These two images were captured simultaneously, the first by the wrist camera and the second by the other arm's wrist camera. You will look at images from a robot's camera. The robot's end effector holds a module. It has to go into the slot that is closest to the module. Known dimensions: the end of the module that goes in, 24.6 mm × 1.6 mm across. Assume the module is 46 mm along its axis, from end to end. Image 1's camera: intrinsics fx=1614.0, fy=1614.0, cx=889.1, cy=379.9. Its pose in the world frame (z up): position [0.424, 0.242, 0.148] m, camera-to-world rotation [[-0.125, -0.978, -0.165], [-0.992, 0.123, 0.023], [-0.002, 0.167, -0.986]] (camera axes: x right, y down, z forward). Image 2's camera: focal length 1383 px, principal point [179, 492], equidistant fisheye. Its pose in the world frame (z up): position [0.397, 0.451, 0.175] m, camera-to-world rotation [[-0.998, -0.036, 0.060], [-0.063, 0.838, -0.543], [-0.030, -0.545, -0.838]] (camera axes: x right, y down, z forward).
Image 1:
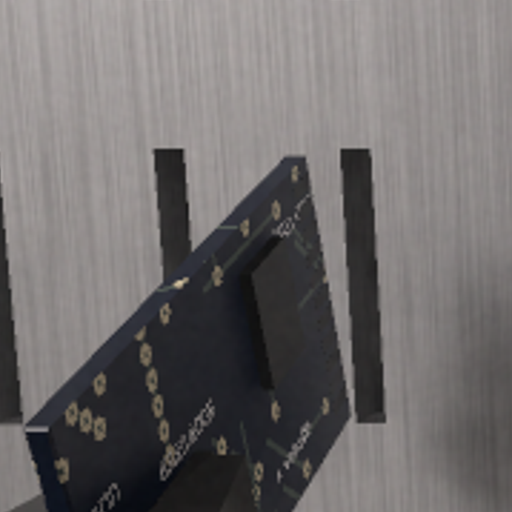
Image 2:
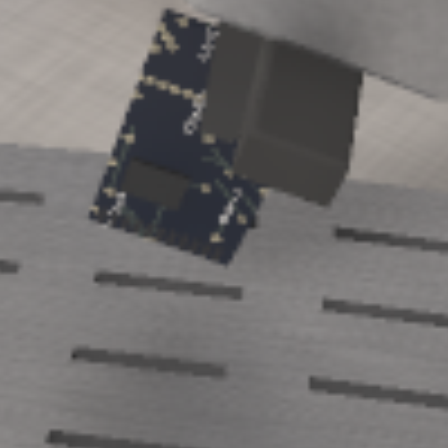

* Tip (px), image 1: [320, 289]
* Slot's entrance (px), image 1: [363, 288]
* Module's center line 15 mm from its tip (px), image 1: [261, 369]
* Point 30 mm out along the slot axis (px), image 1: [234, 332]
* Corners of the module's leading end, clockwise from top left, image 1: [287, 154], [306, 154], [352, 414], [334, 414]
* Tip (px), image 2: [159, 240]
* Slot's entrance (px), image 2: [168, 285]
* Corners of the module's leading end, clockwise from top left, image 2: [89, 213], [230, 260], [228, 267], [87, 220]
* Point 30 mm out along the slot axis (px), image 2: [161, 157]
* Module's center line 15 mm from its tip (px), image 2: [184, 181]
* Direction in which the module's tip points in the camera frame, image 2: [-0.28, 0.48, 0.83]
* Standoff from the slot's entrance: 11.1 mm
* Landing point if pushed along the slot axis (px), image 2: [162, 284]
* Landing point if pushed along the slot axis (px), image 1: [362, 276]
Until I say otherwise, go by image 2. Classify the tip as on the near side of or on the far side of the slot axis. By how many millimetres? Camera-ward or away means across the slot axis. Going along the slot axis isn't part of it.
Far side, 0.2 mm
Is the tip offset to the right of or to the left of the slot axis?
Left
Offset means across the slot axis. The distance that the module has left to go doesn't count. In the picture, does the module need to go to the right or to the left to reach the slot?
It needs to go to the right.
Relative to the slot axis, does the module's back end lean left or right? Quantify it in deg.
Right, 17.6°
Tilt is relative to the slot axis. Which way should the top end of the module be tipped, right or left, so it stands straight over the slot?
It should be tipped left.
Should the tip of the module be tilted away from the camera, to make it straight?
No
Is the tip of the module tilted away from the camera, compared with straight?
Yes
